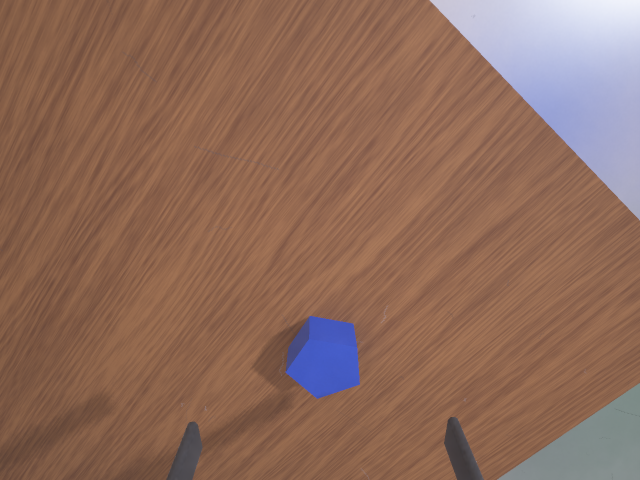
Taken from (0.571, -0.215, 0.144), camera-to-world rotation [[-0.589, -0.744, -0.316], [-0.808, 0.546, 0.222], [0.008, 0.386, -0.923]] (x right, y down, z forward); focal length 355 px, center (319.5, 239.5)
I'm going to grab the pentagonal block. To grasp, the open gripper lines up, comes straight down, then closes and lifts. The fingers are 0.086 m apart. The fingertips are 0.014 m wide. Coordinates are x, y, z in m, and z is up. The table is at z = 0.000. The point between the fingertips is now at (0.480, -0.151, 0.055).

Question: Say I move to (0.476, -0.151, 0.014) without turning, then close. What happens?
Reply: It's held firmly, and lifts cleanly.
